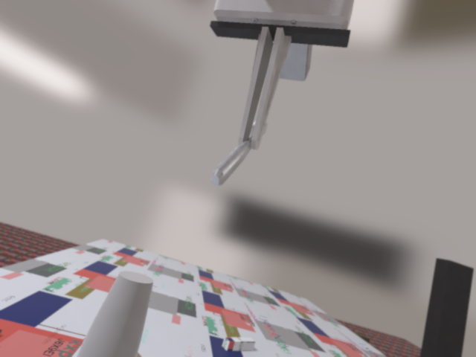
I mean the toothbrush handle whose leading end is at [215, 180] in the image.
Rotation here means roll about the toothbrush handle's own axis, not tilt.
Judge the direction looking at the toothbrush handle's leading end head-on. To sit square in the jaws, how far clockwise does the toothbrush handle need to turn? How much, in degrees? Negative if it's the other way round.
-7.2
